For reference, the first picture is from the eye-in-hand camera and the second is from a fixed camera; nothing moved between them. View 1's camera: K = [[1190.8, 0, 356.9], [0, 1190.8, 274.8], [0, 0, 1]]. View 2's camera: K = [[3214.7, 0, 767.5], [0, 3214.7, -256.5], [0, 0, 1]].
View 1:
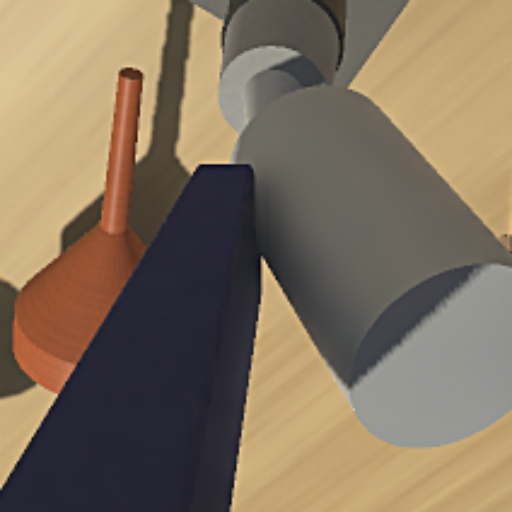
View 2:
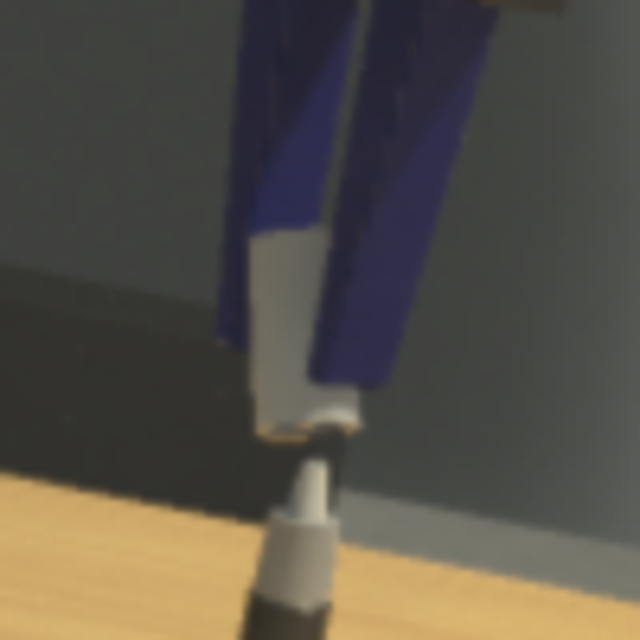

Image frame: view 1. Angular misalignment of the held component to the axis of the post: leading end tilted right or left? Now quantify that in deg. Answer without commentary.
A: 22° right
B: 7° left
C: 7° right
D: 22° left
D
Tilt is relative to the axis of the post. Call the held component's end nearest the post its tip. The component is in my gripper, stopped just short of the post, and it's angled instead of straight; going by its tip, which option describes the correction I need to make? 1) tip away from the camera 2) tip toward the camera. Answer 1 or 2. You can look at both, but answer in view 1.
2
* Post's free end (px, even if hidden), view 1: (267, 137)
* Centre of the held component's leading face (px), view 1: (312, 166)
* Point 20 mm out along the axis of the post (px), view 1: (251, 231)
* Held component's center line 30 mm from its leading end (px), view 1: (420, 313)
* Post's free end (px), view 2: (315, 465)
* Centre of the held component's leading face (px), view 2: (308, 430)
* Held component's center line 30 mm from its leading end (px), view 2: (301, 276)
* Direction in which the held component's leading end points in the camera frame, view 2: [0.09, 0.94, -0.32]
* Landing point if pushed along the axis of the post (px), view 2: (302, 458)
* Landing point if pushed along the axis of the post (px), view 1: (314, 142)
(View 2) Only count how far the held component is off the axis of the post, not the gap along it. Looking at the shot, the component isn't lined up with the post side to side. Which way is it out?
Left
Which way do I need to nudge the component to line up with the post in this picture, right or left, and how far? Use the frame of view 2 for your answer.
Right, 3 mm
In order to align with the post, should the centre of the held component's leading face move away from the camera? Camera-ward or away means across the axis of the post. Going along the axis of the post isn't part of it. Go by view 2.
No
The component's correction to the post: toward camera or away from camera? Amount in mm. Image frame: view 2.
Toward camera, 5 mm.
